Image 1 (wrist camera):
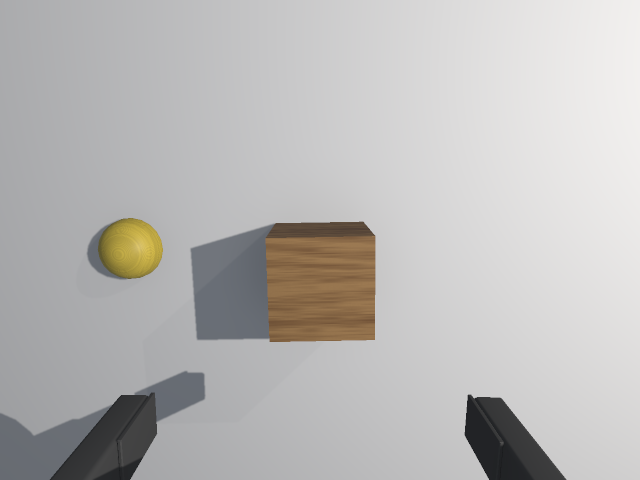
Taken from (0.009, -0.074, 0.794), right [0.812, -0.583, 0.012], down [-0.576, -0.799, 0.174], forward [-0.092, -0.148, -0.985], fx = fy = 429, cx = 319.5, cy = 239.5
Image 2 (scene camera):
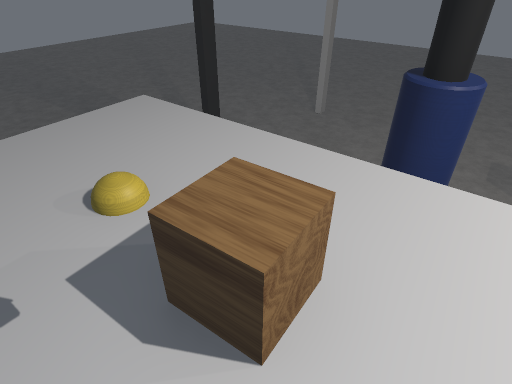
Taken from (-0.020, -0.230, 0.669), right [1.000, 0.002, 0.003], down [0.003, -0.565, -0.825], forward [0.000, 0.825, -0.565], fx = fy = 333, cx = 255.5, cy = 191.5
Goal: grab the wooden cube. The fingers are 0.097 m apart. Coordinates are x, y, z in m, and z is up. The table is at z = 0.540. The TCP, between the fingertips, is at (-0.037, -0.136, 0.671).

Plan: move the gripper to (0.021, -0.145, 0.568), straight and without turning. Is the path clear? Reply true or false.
false

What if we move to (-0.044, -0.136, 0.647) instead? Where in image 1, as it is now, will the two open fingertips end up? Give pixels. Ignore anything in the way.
(165, 386) and (428, 388)

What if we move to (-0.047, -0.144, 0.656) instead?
(164, 422) and (440, 423)

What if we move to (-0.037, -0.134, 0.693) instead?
(121, 457) and (492, 459)

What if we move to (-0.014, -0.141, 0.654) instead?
(233, 359) and (511, 362)

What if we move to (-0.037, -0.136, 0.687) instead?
(134, 446) and (486, 448)

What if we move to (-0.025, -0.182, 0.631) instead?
(285, 423) and (516, 425)

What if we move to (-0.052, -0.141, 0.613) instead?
(183, 367) and (399, 368)
